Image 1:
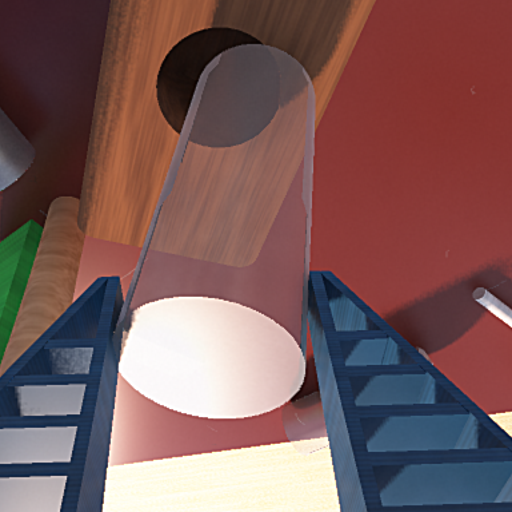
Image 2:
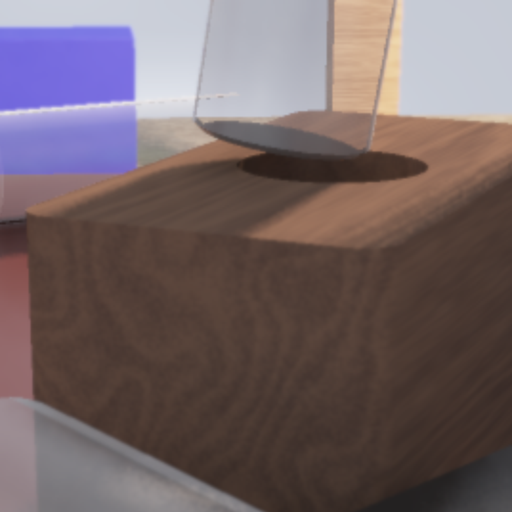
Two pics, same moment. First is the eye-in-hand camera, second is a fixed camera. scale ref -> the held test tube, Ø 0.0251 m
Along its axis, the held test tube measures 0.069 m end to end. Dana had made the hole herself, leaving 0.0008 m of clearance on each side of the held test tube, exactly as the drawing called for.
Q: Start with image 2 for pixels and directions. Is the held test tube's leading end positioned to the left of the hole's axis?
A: yes

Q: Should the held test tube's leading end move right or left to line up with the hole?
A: right

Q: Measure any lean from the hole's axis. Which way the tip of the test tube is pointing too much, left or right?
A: It points too much to the left.

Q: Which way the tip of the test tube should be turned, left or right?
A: It should be turned to the right.

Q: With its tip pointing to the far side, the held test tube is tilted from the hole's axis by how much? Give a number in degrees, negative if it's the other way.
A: 0.5

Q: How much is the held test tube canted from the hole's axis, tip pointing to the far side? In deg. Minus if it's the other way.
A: 0.5

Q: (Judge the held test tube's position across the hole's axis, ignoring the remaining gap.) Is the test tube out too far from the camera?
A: Yes

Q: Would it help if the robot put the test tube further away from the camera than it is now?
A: No
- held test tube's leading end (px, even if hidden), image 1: [255, 102]
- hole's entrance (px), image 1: [219, 92]
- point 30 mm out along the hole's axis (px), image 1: [223, 173]
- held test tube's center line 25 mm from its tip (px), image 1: [242, 170]
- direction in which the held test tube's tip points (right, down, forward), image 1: [0.13, -0.72, 0.68]
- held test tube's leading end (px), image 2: [280, 139]
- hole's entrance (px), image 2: [332, 165]
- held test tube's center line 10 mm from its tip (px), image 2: [292, 67]
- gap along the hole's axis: 0.32 cm
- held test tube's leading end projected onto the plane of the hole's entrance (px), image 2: [279, 162]
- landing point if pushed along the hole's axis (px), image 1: [254, 95]
